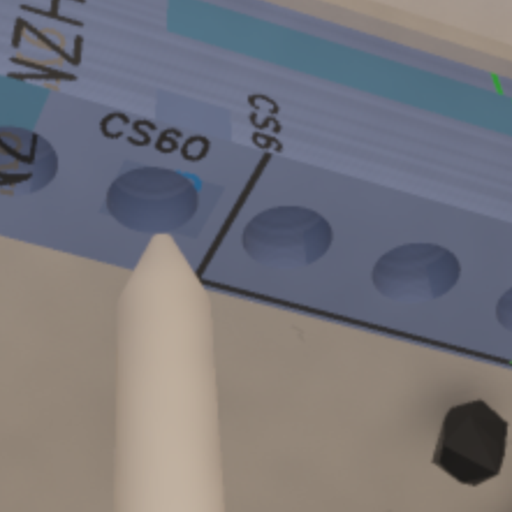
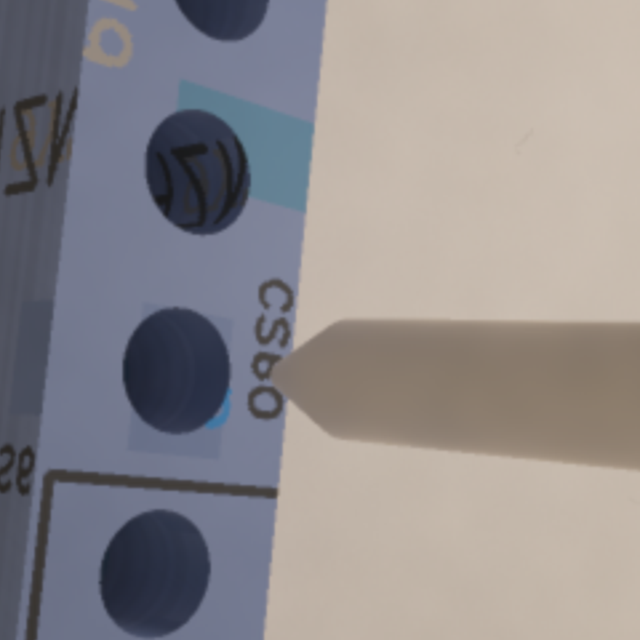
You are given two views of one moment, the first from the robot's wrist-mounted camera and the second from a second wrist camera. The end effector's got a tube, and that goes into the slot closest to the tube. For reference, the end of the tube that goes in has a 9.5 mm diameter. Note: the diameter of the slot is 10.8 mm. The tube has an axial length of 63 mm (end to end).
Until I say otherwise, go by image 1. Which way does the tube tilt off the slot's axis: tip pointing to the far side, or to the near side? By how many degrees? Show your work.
If it were straight, the tube would be seen about 48° from end-on
It's seen about 48° from end-on
Its rear end leans 48 - 48 = 0°
Answer: 0 degrees

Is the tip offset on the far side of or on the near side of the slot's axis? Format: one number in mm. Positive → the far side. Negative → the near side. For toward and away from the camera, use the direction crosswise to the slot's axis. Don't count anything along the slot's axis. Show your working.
Image 1: tip at (161, 241), slot at (152, 200)
Image 2: tip at (282, 375), slot at (178, 370)
Let g be the gap along the axis, d the offset away from image 1's camera, and s the offset to the right in image 1
s ≈ 1.2 mm
In image 1 it looks 4.2 mm out along the axis: 0.72 g + 0.69 d = 4.2
In image 2 it looks 8.3 mm out along the axis: 0.56 g - 0.81 d + 0.17 s = 8.3
Solving: g = 9.3 mm, d = -3.6 mm
Answer: -3.6

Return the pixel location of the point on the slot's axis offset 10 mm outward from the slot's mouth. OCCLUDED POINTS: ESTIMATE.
(150, 269)

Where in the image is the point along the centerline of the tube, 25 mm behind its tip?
(168, 457)

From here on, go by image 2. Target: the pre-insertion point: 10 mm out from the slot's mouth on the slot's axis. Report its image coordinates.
(250, 370)

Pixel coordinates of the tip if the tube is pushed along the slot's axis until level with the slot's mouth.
(215, 375)

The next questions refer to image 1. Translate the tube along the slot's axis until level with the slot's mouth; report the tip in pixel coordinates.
(163, 178)
